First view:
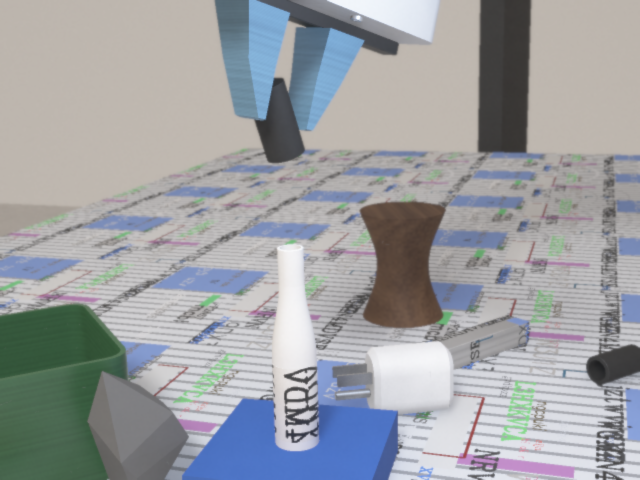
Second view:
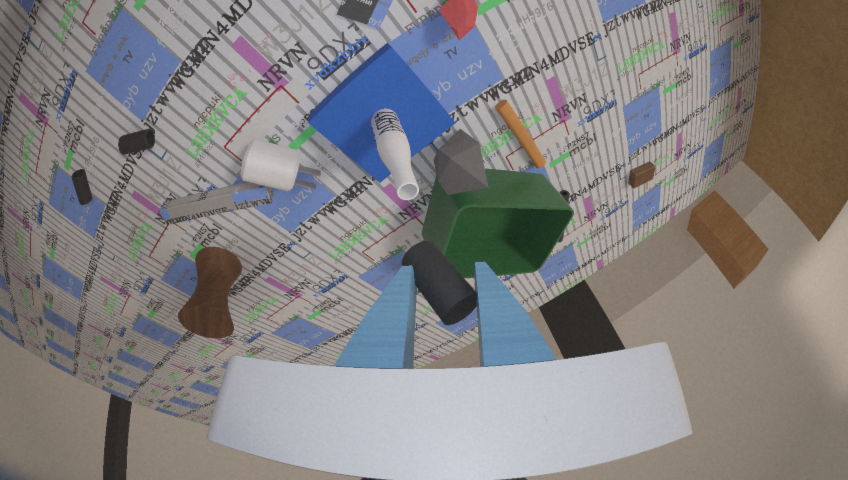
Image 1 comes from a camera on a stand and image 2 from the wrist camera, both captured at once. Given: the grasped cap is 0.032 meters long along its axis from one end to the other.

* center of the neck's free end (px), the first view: [290, 247]
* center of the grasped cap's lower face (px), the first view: [286, 155]
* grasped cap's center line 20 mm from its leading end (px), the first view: [272, 111]
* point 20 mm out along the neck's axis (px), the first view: [288, 201]
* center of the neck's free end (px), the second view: [408, 191]
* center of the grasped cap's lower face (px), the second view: [418, 255]
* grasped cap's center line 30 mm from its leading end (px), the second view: [459, 307]
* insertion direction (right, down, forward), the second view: [-0.23, -0.70, 0.68]
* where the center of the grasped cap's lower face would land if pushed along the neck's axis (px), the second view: [401, 200]
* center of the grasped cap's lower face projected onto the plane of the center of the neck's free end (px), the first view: [289, 244]

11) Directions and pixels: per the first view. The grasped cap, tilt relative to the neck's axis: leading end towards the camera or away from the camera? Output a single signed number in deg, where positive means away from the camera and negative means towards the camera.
10.6

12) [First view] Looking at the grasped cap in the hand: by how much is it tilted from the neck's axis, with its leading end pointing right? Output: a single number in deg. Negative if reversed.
14.4

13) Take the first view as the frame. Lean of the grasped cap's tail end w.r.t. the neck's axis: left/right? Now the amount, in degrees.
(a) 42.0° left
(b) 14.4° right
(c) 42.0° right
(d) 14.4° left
d

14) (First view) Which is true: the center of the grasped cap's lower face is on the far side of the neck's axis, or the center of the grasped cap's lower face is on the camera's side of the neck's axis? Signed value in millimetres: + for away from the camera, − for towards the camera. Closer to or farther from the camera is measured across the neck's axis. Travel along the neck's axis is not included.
6.1

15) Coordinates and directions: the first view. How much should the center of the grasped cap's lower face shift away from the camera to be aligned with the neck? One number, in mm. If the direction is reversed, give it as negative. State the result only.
-6.1

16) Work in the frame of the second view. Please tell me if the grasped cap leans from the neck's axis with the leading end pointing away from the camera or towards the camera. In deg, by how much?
towards, 4.1°

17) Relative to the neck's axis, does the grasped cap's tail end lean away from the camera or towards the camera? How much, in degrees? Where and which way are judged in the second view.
away, 4.1°

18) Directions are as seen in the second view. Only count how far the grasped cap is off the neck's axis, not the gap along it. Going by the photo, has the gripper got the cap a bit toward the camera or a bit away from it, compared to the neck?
A bit away from the camera, 4.2 mm.

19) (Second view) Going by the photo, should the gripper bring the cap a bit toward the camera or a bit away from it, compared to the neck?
A bit toward the camera, 4.2 mm.

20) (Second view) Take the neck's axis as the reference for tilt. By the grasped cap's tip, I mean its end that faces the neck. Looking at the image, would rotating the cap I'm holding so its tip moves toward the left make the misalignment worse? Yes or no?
Yes

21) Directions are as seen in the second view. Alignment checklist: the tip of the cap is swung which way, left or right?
left
